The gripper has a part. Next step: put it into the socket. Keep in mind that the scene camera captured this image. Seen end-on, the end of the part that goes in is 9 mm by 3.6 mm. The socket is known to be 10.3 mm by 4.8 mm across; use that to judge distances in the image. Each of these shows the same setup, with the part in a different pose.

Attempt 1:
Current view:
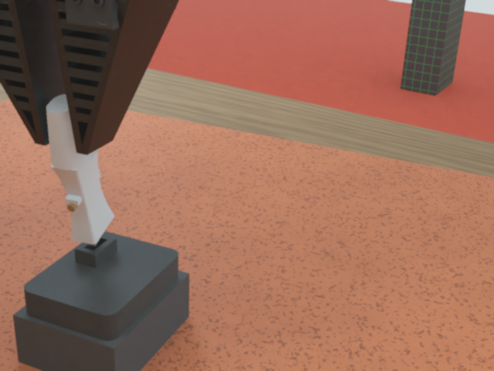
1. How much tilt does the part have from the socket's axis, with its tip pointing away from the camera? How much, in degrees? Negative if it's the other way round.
12
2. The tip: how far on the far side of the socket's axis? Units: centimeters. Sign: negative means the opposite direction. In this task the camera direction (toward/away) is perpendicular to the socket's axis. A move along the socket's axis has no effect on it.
0.00
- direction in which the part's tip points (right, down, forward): [0.05, 0.78, 0.62]

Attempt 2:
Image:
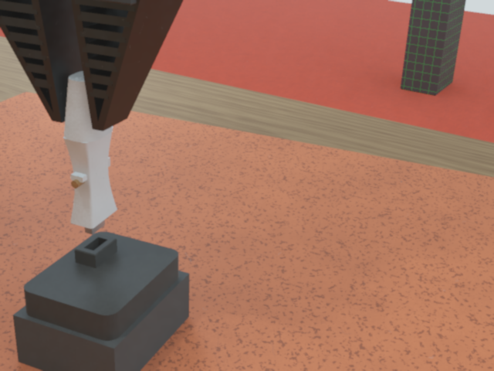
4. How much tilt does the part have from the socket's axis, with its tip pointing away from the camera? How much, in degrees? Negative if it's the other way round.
2
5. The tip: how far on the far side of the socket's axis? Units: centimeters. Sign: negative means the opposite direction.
0.00
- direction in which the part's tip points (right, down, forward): [-0.04, 0.89, 0.46]

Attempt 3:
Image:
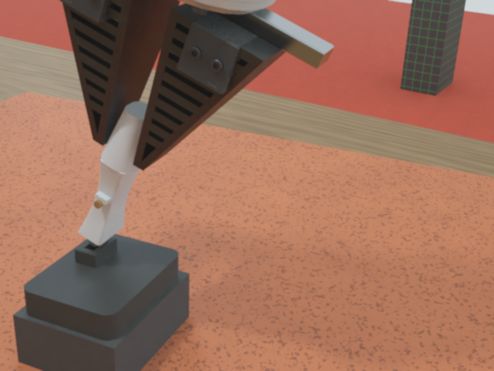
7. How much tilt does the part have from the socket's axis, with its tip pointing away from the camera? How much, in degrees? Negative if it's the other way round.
14
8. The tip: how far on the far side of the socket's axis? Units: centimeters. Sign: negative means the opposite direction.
0.11
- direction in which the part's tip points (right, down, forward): [-0.35, 0.77, 0.53]

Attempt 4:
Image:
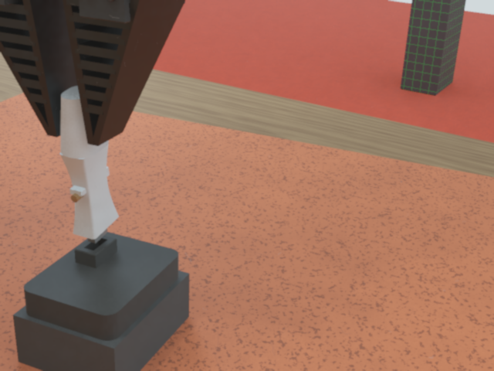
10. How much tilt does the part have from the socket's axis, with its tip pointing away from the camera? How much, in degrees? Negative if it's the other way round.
7
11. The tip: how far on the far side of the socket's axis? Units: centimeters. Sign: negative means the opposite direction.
0.19
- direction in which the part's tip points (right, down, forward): [0.01, 0.85, 0.53]

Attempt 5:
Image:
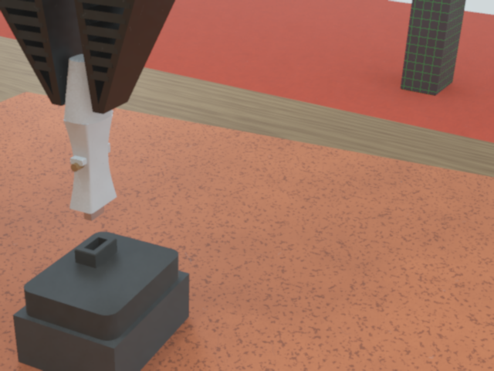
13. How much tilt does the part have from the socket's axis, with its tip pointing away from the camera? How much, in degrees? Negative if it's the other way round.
0
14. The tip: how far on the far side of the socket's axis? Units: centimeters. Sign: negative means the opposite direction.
0.00
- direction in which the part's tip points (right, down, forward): [-0.04, 0.91, 0.42]

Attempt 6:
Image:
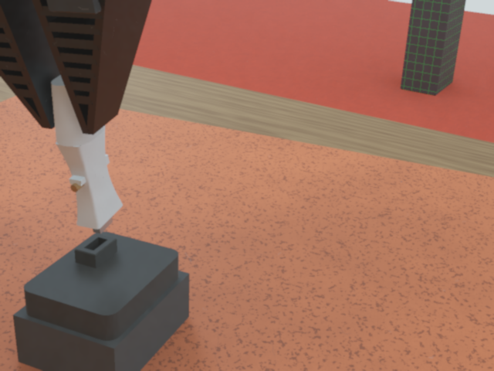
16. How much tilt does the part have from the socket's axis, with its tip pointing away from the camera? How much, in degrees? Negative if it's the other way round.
6
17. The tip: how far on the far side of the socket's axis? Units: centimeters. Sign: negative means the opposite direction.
-0.26
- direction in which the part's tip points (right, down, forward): [0.09, 0.85, 0.53]

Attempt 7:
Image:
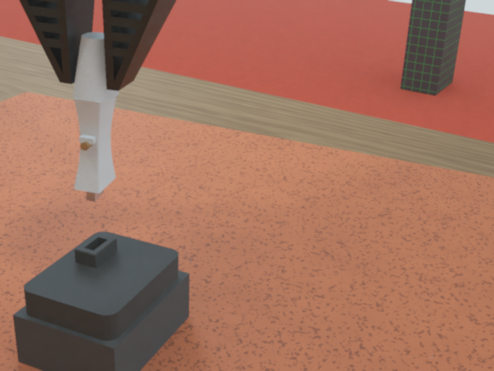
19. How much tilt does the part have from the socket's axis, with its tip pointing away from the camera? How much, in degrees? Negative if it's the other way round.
-1
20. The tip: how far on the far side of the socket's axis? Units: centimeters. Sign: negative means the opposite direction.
0.19
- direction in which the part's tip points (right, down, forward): [-0.09, 0.92, 0.39]

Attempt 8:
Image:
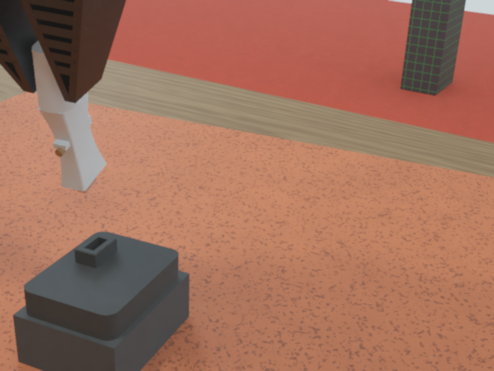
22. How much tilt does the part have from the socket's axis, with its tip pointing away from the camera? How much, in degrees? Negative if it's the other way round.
15
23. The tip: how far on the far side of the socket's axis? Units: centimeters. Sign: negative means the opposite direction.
0.47
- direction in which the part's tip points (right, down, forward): [0.06, 0.75, 0.66]
